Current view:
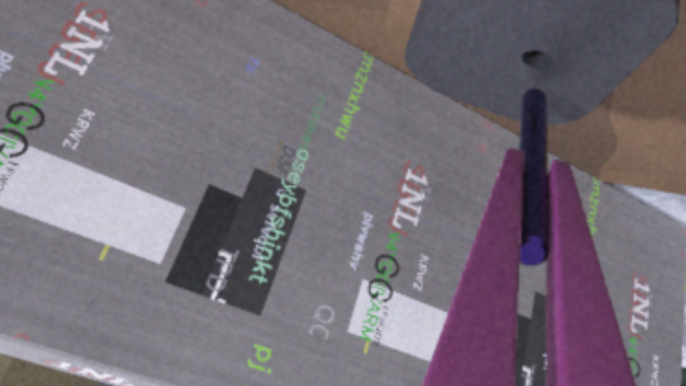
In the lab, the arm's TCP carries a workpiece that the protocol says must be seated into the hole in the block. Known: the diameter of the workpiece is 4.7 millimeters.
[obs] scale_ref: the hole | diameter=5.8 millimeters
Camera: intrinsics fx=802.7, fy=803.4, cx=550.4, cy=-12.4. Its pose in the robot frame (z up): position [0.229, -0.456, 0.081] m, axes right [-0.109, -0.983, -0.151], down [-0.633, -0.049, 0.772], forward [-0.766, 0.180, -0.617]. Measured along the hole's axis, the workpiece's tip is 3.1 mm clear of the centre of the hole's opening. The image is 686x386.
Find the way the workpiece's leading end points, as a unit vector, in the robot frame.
[-0.54, 0.20, -0.82]

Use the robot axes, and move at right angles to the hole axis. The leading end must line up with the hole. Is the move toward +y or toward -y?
-y

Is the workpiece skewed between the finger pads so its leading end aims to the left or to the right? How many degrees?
0 degrees

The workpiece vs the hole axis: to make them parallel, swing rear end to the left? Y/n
yes

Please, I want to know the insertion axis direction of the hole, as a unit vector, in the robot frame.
[0.00, 0.00, -1.00]

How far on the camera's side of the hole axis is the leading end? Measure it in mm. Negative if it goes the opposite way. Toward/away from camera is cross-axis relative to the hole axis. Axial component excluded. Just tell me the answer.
-8.3

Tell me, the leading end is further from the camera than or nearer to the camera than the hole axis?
further

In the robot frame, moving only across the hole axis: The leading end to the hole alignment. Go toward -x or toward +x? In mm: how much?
+x, 8.3 mm

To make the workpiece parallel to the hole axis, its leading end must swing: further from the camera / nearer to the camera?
nearer

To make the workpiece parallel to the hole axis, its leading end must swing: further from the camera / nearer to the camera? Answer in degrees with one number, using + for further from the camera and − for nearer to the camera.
-35
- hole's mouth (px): (537, 59)
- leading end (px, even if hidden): (534, 98)
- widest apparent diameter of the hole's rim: 32 px
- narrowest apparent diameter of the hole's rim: 18 px
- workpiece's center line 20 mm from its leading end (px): (533, 153)
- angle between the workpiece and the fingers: 0 degrees
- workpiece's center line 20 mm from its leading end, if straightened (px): (515, 200)
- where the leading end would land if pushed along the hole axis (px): (537, 84)
